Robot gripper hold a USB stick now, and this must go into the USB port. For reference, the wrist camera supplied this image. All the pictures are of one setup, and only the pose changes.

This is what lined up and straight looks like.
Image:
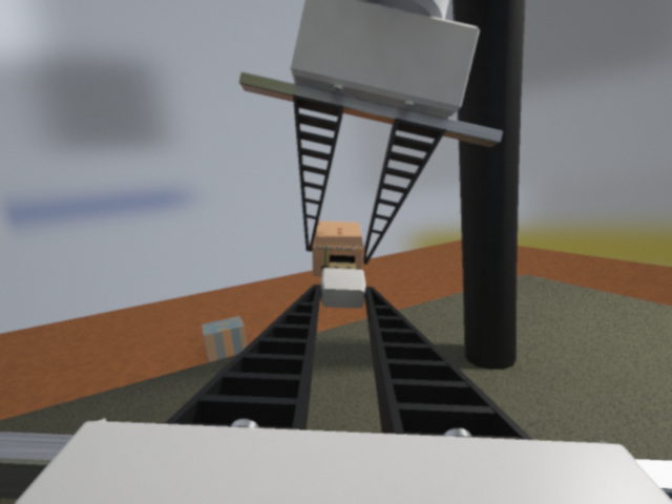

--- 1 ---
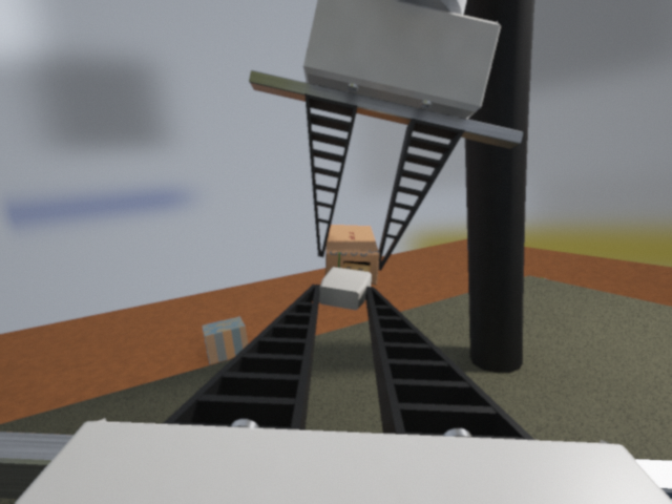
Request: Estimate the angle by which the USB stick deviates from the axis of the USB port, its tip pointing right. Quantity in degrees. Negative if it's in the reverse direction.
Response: 15

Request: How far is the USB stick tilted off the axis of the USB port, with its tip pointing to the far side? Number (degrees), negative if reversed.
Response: 3

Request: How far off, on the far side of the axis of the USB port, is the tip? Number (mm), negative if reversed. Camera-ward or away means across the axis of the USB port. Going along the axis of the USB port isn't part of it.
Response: -0.1

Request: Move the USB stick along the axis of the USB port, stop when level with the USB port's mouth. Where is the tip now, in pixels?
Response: x=356, y=266

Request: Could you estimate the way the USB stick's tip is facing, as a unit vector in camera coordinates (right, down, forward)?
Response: [0.29, -0.31, 0.91]

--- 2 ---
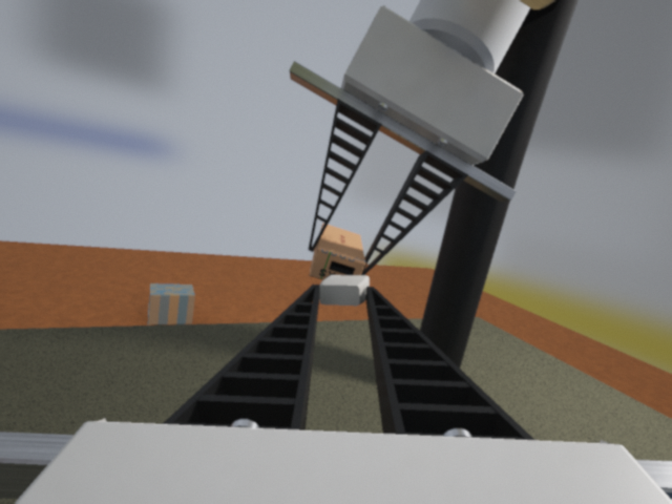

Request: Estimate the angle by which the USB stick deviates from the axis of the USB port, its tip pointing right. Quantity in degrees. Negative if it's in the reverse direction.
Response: 12

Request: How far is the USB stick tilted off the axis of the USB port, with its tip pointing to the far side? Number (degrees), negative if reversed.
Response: 14

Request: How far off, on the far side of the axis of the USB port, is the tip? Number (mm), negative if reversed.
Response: 0.5

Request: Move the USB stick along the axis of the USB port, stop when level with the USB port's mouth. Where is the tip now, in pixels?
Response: x=353, y=269

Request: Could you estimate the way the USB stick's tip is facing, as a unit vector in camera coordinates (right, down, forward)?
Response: [0.24, -0.10, 0.97]

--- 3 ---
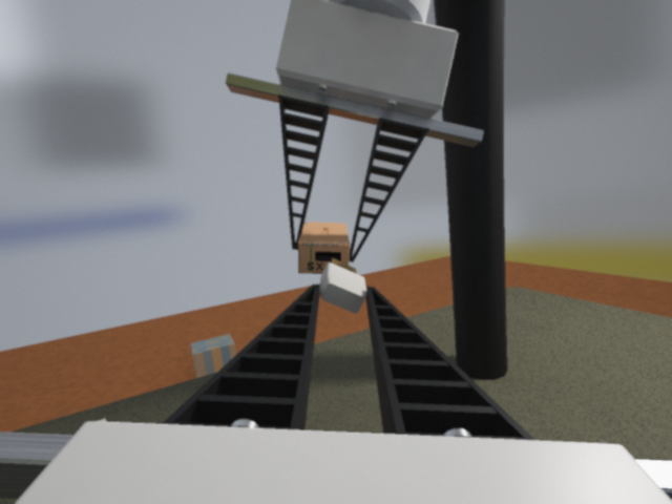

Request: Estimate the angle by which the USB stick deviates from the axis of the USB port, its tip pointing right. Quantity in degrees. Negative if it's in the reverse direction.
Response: 2

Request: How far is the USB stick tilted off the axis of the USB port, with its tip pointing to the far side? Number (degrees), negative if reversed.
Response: -3

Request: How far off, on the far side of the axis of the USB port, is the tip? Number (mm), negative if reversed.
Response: 2.5

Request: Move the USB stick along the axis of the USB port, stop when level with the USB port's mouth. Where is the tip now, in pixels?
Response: x=341, y=260

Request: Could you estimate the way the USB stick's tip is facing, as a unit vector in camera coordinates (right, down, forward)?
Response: [0.02, -0.33, 0.94]

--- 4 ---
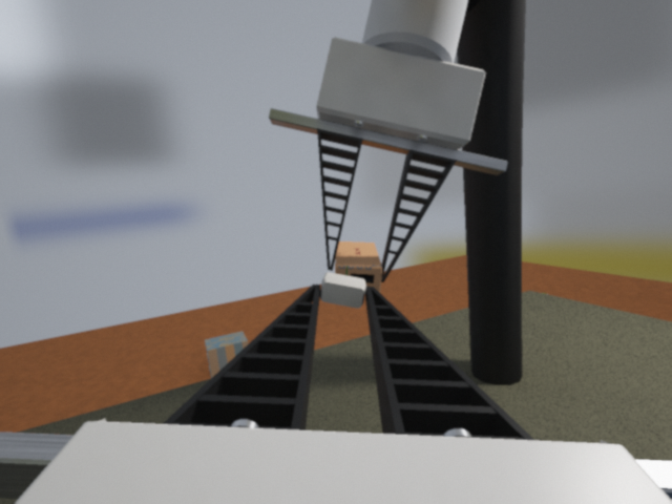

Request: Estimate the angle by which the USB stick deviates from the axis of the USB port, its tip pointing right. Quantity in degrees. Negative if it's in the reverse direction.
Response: 1

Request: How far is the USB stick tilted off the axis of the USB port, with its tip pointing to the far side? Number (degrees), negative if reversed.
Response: 11

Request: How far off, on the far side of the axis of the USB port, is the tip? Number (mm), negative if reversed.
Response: -8.4

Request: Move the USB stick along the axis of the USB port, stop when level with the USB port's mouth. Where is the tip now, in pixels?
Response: x=344, y=264

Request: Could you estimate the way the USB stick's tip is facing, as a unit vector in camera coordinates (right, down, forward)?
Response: [0.06, -0.11, 0.99]

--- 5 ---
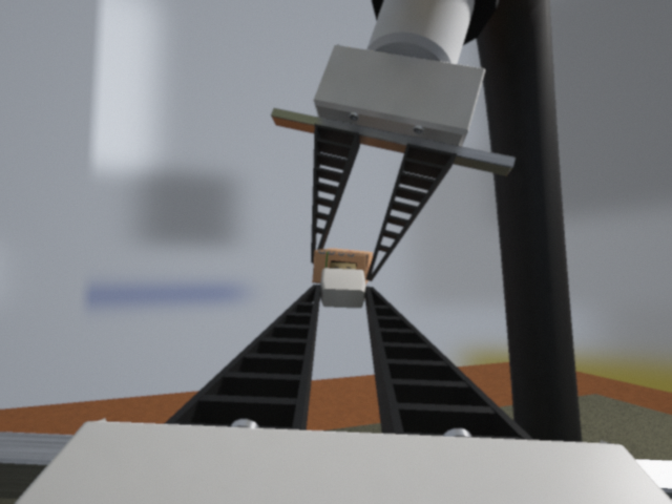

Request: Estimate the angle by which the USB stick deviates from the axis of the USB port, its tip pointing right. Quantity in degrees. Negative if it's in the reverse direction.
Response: -8

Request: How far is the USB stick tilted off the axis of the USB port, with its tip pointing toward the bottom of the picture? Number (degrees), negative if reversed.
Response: -17

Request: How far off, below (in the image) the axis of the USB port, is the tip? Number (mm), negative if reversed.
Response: 0.0

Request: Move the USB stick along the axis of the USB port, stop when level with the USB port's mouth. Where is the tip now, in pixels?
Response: x=343, y=266

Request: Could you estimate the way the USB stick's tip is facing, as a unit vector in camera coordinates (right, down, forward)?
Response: [0.02, -0.33, 0.94]

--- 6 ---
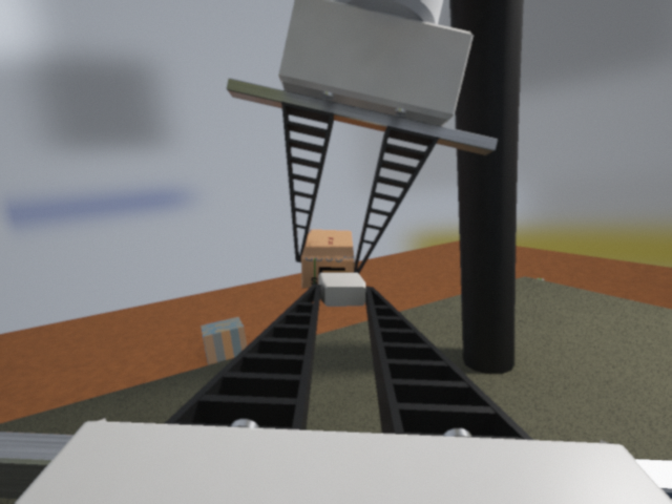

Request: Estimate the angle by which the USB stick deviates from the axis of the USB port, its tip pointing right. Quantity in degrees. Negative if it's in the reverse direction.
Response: -7

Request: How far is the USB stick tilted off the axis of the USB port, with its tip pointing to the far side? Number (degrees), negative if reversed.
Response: 9

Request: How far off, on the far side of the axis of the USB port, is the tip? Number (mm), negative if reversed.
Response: 0.2

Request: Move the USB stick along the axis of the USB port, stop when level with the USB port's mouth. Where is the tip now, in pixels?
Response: x=335, y=272

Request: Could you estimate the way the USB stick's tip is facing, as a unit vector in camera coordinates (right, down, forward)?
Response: [-0.11, -0.19, 0.98]

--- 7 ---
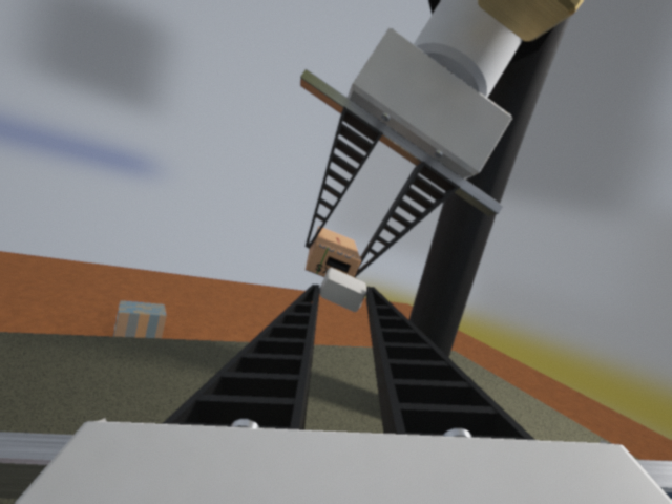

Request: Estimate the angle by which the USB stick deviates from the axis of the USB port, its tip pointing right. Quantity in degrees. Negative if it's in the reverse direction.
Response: 4

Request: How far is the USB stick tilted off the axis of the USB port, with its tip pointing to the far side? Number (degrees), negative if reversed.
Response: 7

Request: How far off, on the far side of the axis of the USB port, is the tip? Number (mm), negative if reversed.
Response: 1.5

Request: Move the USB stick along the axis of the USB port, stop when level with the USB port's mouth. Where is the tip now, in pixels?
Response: x=342, y=267

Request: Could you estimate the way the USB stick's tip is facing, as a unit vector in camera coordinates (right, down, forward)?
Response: [0.07, -0.14, 0.99]
